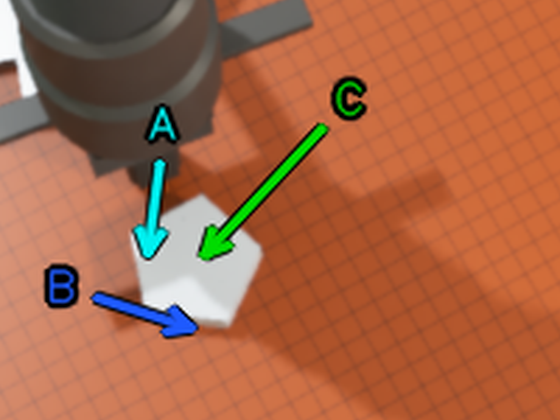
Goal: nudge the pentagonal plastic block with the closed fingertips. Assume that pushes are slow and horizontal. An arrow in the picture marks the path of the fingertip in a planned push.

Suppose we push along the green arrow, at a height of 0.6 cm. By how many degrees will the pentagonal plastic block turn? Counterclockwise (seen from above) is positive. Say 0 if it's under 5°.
0
